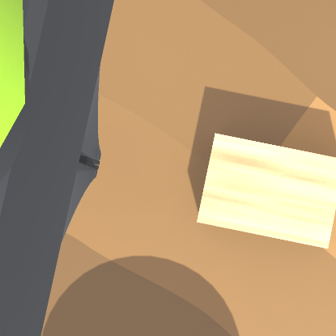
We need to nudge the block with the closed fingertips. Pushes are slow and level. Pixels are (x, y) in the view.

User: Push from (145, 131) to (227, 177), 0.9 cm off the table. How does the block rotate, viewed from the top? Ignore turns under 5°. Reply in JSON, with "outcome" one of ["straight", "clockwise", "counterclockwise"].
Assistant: {"outcome": "straight"}
